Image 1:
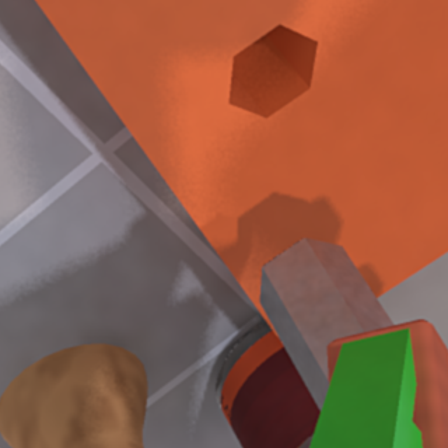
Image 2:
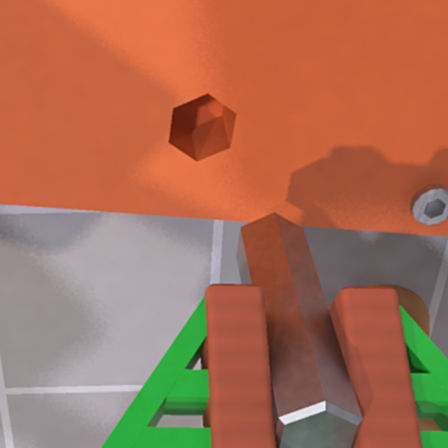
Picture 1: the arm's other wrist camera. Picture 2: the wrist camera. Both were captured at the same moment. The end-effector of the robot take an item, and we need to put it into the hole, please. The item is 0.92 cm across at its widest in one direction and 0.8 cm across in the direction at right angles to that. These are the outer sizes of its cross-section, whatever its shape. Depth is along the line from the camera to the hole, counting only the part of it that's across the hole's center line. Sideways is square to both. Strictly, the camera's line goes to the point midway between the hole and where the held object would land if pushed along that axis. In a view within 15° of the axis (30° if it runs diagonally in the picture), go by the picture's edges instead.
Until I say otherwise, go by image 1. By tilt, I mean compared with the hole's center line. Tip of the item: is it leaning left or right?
Right.
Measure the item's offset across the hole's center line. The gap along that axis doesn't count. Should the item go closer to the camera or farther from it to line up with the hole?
Closer
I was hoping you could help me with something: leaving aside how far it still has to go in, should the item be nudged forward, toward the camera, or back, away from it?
forward
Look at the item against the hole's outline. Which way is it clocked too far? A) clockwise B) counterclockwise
B
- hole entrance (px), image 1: (273, 73)
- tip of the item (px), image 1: (298, 270)
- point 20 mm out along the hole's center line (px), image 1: (376, 204)
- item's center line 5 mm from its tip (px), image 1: (320, 307)
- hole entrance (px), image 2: (202, 128)
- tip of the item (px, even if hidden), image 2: (268, 240)
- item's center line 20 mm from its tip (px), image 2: (294, 344)
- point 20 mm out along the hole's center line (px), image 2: (217, 201)
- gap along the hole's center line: 14.5 mm
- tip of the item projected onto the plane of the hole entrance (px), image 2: (252, 186)
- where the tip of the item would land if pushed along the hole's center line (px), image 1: (234, 177)
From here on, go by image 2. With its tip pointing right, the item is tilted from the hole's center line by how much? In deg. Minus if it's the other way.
1.5
